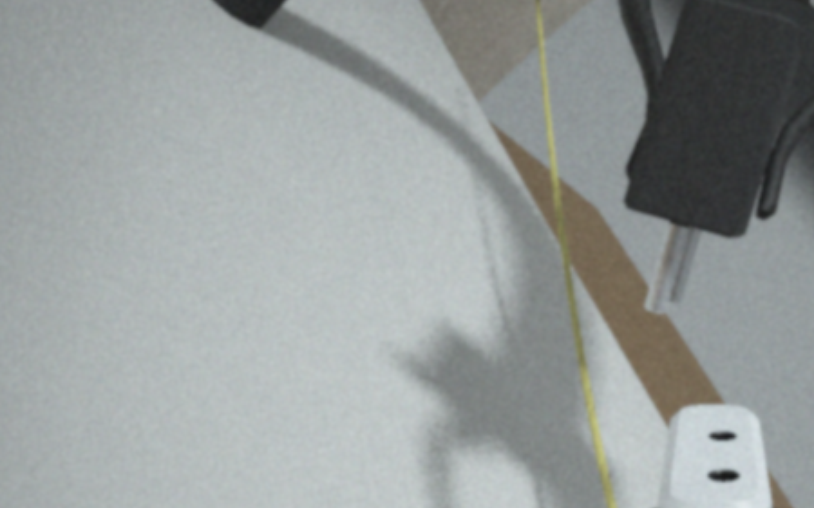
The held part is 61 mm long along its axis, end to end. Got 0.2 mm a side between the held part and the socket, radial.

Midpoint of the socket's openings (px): [723, 454]
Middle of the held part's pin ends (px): [662, 306]
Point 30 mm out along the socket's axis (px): [723, 288]
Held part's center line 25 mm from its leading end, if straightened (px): [661, 185]
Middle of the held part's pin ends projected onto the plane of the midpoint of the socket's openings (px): [664, 404]
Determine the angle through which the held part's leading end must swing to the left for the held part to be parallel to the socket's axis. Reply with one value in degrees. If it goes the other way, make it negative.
-16.6
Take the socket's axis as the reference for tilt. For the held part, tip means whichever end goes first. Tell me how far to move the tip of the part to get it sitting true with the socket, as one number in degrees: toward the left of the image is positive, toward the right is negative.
-16.6°
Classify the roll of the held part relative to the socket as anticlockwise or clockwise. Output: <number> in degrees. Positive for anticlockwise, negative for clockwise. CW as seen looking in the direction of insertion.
-7.2
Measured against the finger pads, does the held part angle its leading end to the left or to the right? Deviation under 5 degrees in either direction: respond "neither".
neither
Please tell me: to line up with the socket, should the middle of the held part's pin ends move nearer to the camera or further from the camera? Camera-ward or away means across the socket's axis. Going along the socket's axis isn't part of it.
Nearer
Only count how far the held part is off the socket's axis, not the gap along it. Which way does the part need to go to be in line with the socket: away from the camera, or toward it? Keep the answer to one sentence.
It needs to go toward the camera.
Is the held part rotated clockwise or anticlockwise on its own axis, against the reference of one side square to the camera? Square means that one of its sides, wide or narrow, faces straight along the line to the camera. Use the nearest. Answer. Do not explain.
Clockwise
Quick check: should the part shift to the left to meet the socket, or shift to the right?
It should shift to the right.
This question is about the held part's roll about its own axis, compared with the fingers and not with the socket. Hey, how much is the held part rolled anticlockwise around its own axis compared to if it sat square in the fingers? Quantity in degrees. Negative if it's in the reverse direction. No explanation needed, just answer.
-7.2
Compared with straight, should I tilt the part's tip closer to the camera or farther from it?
Farther from the camera.
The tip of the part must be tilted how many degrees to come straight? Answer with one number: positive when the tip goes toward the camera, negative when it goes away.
-3.4°
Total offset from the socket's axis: 31 mm
